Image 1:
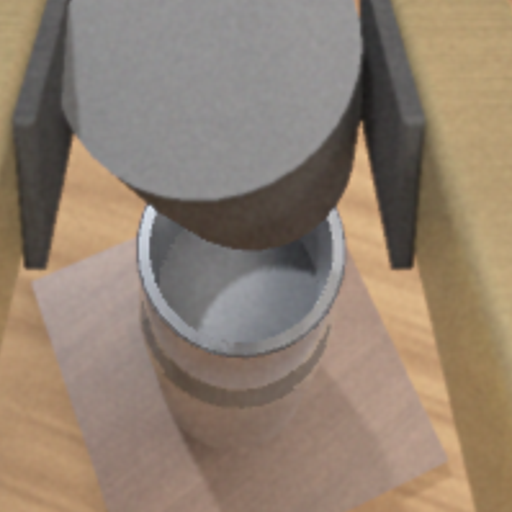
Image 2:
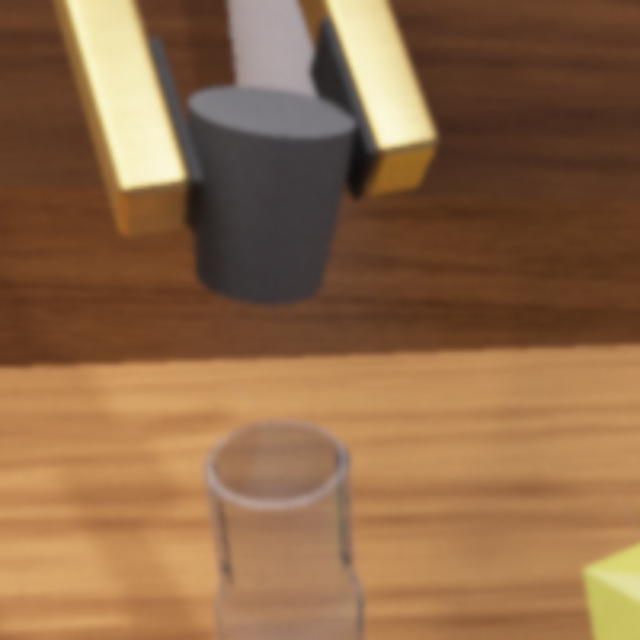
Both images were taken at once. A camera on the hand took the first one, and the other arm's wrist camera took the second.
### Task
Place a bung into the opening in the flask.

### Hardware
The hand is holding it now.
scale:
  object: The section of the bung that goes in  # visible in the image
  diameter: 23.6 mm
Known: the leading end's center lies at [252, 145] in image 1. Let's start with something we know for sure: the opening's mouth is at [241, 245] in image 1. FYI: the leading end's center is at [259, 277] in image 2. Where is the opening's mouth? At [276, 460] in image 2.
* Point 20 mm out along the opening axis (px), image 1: [244, 203]
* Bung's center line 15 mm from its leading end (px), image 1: [228, 95]
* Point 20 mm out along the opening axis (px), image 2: [269, 369]
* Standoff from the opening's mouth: 38.5 mm
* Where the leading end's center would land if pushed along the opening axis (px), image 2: [275, 463]
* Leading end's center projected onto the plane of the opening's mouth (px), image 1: [244, 239]

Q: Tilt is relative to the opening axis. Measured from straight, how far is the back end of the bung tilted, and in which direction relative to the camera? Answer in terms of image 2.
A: 3°, away from the camera

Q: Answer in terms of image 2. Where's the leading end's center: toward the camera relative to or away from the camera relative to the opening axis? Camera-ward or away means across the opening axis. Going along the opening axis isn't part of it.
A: Toward
